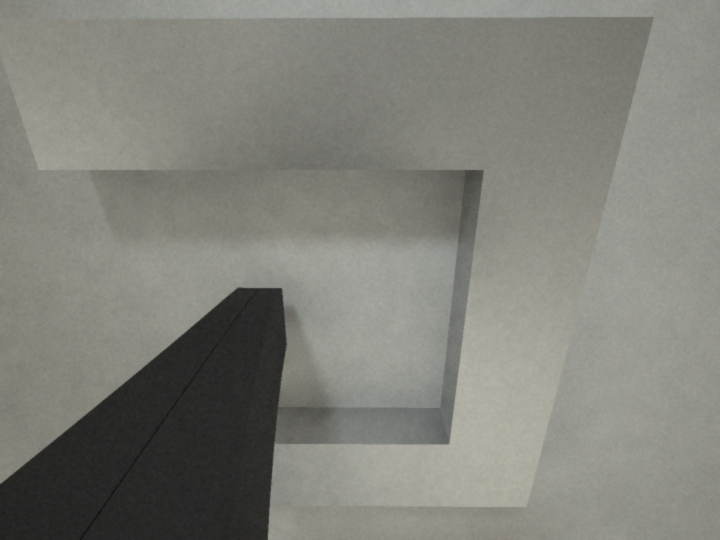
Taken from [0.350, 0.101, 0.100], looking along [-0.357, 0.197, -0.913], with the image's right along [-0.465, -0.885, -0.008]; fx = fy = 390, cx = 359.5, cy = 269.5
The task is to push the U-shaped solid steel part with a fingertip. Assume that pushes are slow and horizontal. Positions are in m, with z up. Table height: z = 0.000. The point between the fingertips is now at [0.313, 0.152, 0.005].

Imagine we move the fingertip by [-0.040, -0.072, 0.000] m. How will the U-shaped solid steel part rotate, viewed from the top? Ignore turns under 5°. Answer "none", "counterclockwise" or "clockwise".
none
